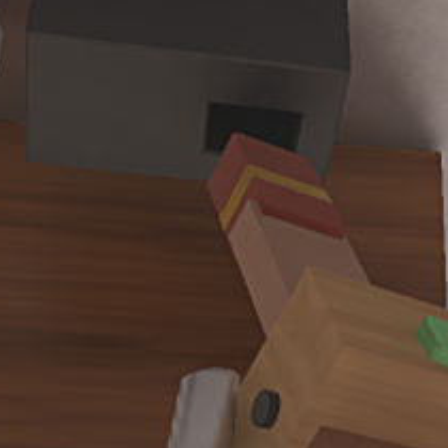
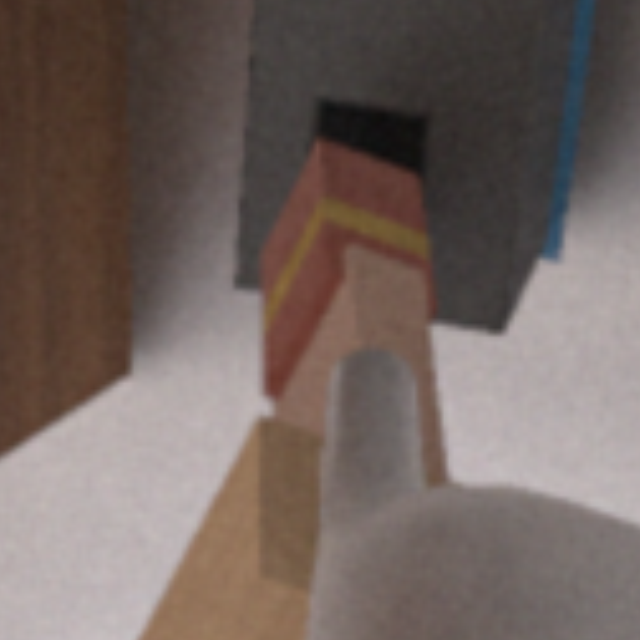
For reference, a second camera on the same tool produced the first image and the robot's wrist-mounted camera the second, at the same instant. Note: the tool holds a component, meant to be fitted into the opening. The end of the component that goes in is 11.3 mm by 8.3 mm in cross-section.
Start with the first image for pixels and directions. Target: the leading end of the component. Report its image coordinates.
(250, 155)

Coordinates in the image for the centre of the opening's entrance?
(251, 133)

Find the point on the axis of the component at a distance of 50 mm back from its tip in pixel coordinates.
(351, 377)

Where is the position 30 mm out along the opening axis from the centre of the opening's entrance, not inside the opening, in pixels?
(248, 304)

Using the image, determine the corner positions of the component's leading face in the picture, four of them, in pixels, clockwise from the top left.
(236, 132), (280, 148), (264, 177), (221, 162)

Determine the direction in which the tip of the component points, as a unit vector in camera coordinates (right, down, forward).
[-0.29, -0.54, 0.79]

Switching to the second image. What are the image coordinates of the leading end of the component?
(336, 186)

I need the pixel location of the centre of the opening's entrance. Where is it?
(365, 180)

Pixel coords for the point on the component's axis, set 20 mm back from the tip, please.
(346, 326)

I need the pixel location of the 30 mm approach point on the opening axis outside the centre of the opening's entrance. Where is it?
(260, 308)

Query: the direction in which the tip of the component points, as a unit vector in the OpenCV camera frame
[0.02, -0.62, 0.78]

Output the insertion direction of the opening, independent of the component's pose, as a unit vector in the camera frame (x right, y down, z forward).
[0.31, -0.42, 0.85]

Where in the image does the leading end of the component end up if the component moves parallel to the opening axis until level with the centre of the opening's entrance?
(344, 178)

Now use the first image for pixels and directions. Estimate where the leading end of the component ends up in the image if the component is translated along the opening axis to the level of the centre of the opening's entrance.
(251, 143)

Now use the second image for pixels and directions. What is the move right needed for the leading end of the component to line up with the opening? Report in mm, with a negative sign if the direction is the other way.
1.8

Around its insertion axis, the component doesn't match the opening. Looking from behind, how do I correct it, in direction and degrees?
Counter-clockwise by 21°

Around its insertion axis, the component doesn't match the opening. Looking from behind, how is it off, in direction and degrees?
Clockwise by 21°

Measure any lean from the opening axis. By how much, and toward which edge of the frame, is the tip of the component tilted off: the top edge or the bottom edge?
12° toward the top edge

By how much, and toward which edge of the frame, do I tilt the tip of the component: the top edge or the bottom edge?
12° toward the bottom edge

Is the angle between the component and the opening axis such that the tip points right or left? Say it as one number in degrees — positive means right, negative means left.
-16

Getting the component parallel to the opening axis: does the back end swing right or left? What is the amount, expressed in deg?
left, 16°

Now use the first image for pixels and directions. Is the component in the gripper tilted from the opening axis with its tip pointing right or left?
left
